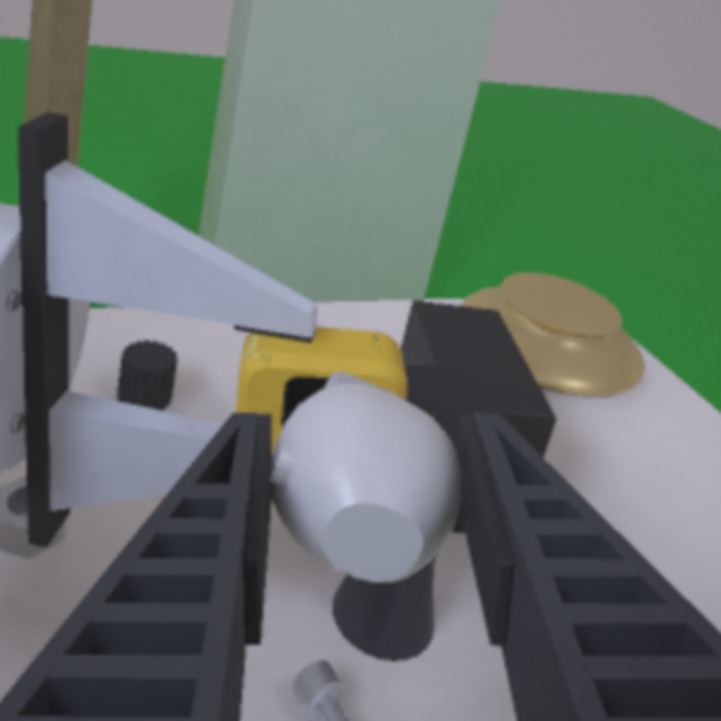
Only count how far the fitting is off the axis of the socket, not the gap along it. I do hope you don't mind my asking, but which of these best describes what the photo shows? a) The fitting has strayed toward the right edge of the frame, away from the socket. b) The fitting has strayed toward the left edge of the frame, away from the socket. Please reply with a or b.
a
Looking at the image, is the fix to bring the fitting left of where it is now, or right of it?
The fix is to bring it left.
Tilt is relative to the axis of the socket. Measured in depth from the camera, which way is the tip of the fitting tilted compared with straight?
Away from the camera
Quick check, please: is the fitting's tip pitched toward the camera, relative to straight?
No
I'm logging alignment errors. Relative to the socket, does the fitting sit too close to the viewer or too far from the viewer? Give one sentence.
It sits too close to the viewer.
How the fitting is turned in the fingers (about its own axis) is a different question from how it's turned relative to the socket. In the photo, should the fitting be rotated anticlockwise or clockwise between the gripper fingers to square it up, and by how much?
It should be rotated 25° anticlockwise between the fingers.
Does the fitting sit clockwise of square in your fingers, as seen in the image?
Yes
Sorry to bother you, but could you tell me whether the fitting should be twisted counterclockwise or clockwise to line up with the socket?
Counterclockwise
